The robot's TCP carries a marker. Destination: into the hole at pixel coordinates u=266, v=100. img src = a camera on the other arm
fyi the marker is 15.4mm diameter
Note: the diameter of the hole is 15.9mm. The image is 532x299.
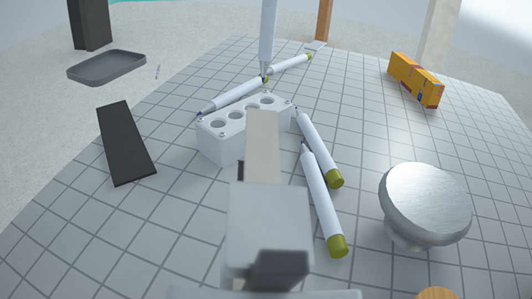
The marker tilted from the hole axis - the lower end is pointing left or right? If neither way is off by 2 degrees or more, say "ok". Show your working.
Lower end at [262, 82]
50 mm back along its center line: [266, 39]
If it were straight, that would be at [265, 39]
The difference has a component of 1.1 px right
At about 0.98 px/mm, that's 1.1 / 0.98 = 1.1 mm
Its rear end leans asin(1.1 / 50) = 1° that way, so its lower end points left
Final answer: ok
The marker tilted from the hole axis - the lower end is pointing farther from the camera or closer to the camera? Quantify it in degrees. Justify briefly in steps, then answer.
If it were straight, the marker would be seen about 65° from end-on
It's seen about 64° from end-on
Its rear end leans 65 - 64 = 1° closer to the camera, so its lower end points farther from the camera
Final answer: 1 degree farther
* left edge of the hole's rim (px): [259, 99]
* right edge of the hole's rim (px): [273, 100]
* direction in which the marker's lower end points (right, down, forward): [-0.08, 0.78, 0.63]
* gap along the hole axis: 26.5 mm
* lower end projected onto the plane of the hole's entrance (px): [261, 103]
